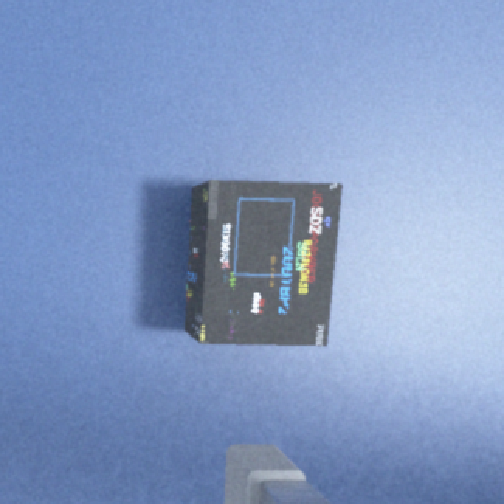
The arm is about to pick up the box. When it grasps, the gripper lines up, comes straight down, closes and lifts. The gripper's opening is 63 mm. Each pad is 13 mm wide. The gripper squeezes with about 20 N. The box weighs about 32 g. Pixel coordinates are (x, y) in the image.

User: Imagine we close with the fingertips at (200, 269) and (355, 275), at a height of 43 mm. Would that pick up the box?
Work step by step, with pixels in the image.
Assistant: Way in: clear.
Between the pads: nothing. They close 7 mm short of it.
Answer: No.
